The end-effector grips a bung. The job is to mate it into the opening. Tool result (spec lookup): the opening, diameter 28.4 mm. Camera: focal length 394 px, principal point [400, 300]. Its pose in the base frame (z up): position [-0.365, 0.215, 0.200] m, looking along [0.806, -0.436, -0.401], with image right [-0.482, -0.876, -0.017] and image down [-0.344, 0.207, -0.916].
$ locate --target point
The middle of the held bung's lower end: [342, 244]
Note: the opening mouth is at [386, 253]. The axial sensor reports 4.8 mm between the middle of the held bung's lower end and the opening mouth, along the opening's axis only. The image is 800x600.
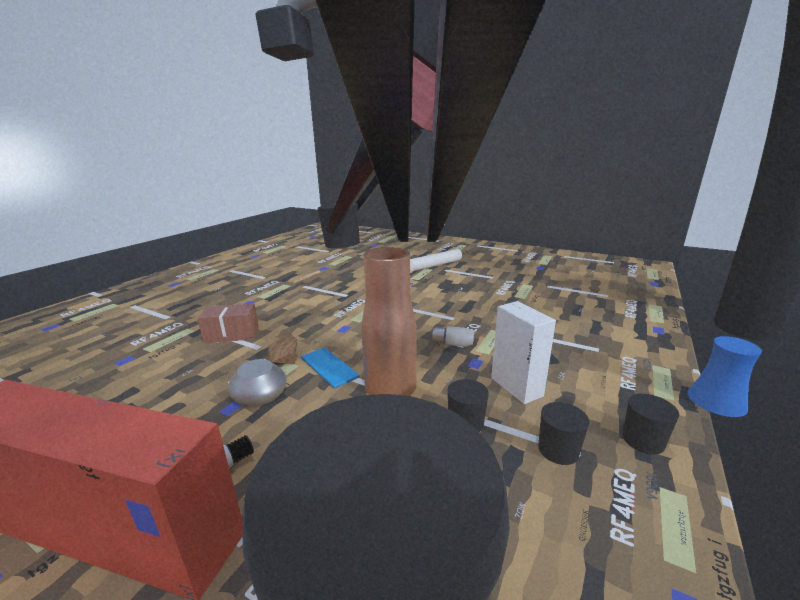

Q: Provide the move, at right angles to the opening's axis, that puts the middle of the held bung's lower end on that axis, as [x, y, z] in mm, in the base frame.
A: [-24.8, -24.9, 0.0]
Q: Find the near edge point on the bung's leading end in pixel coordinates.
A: [341, 247]
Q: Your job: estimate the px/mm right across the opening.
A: 1.3
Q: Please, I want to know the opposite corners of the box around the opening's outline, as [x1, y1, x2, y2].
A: [367, 248, 405, 259]
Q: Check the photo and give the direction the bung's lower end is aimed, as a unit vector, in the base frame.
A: [-0.10, -0.03, -1.00]
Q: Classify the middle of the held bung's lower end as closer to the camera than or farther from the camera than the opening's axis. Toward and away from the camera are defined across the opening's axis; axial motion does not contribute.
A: Farther
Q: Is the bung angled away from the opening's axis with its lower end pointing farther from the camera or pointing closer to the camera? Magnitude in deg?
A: 4 degrees closer
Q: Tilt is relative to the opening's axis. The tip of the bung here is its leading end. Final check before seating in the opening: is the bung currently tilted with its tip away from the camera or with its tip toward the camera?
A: It is tilted with its tip 4° toward the camera.
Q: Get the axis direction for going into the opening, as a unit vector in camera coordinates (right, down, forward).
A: [0.02, 0.92, 0.40]
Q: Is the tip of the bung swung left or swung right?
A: It's swung right.
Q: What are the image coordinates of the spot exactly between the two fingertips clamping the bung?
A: [336, 228]
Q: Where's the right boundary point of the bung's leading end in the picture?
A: [359, 242]
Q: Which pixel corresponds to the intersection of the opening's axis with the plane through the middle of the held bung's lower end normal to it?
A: [386, 247]
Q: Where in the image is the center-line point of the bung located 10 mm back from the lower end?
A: [340, 231]
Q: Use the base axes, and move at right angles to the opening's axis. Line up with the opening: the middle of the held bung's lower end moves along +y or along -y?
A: -y
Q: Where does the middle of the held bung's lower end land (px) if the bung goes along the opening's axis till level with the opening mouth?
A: [343, 250]
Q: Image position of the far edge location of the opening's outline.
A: [385, 248]
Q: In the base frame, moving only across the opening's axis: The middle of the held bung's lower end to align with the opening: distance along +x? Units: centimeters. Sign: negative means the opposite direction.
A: -2.48
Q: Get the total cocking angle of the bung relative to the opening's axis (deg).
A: 6
